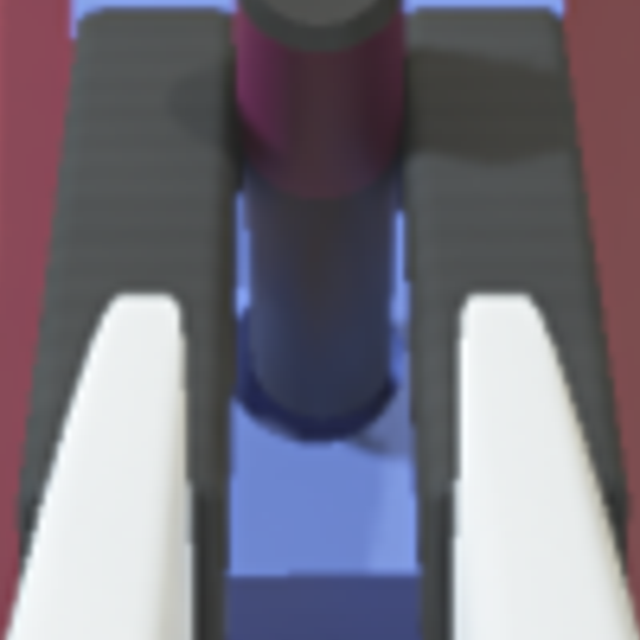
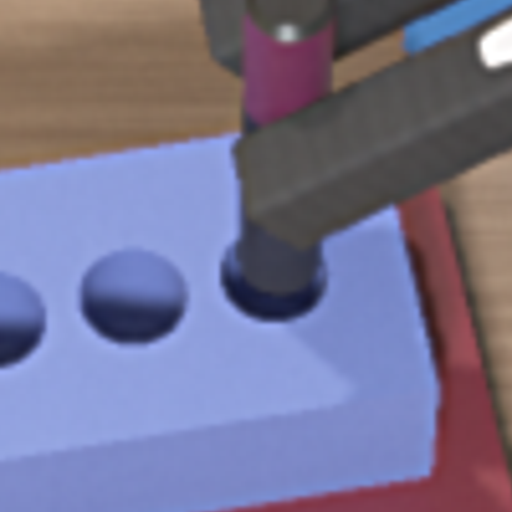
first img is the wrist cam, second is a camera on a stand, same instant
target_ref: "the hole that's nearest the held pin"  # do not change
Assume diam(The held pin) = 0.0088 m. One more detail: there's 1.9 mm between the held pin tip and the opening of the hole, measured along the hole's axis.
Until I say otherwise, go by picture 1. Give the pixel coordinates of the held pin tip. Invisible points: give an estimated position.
[322, 356]

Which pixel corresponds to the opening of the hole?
[314, 358]

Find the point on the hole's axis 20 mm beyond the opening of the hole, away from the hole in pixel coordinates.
[311, 228]

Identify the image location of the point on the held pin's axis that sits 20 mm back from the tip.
[321, 224]

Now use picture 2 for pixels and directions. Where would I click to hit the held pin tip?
[279, 260]

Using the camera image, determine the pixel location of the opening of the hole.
[274, 274]

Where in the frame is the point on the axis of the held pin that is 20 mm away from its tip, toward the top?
[283, 162]

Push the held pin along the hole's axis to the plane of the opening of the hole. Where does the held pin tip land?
[278, 269]

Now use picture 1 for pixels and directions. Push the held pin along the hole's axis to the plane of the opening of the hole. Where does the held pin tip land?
[322, 367]

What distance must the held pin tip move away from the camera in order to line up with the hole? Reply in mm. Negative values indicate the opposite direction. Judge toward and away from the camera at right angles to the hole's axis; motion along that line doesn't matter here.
0.6

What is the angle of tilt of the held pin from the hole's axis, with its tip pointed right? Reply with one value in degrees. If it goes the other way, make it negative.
0

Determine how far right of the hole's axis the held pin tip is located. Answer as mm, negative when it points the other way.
0.5
